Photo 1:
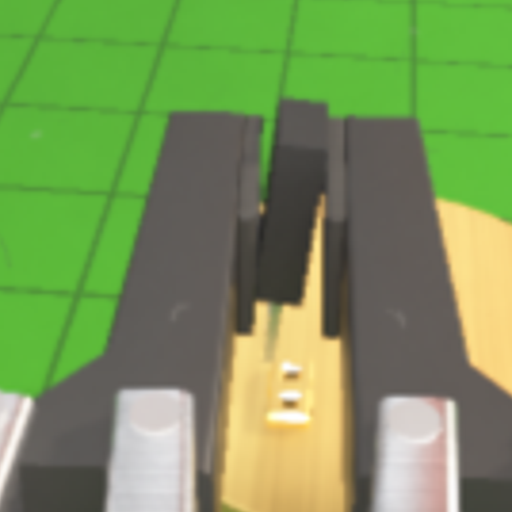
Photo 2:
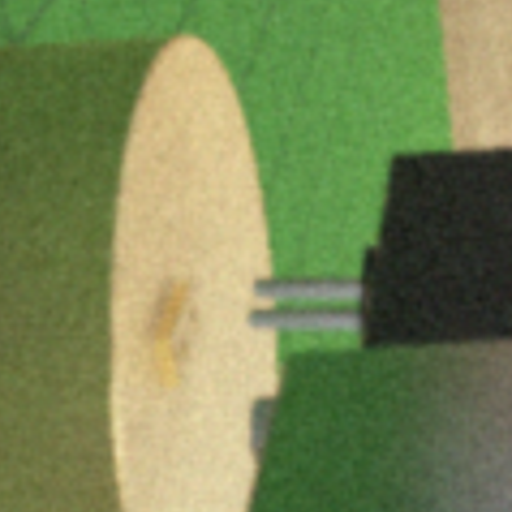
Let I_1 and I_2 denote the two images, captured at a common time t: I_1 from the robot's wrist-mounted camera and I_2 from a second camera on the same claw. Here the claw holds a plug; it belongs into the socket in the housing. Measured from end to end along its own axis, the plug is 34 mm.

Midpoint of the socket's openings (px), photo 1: [290, 386]
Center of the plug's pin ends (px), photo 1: [268, 346]
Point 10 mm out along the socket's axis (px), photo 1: [292, 329]
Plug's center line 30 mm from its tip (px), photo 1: [299, 150]
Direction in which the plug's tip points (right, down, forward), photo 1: [-0.13, 0.89, 0.44]
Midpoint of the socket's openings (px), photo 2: [189, 333]
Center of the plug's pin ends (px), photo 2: [251, 303]
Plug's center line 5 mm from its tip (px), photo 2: [302, 303]
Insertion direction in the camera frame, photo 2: [-1.00, 0.06, 0.05]
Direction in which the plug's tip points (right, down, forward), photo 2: [-1.00, 0.00, -0.05]
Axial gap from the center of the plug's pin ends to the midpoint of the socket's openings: 7 mm
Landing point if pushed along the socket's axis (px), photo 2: [185, 306]
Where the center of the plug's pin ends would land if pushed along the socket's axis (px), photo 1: [267, 383]
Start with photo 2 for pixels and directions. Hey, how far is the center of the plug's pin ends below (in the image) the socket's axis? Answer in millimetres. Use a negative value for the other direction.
-3
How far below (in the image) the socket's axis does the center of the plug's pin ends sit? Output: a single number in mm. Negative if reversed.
-3
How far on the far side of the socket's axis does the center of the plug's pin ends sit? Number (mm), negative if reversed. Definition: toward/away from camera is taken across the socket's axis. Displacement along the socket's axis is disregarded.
-1
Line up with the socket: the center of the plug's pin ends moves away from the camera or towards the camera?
Away
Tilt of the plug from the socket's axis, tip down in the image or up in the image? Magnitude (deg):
Up, 3°
